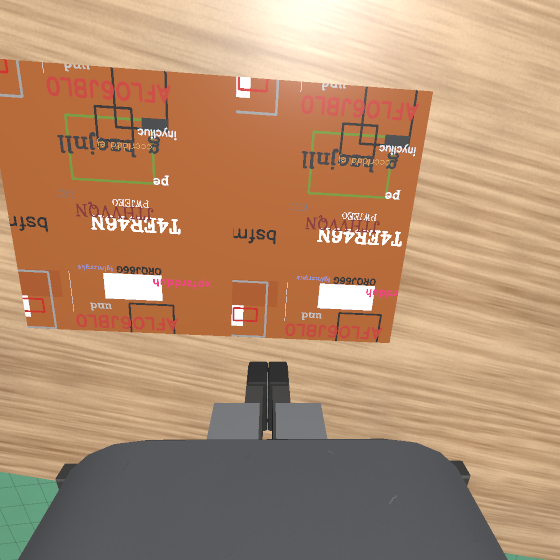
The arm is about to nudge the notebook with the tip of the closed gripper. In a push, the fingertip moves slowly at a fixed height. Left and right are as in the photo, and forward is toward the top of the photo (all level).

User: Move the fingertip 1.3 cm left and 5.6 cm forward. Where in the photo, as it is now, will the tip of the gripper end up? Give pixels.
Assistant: [234, 265]

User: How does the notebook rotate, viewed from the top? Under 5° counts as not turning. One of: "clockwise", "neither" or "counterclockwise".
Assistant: neither

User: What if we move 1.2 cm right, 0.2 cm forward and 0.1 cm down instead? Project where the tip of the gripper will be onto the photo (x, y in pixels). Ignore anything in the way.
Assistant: [294, 379]

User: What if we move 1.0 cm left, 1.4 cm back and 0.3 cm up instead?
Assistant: [245, 414]
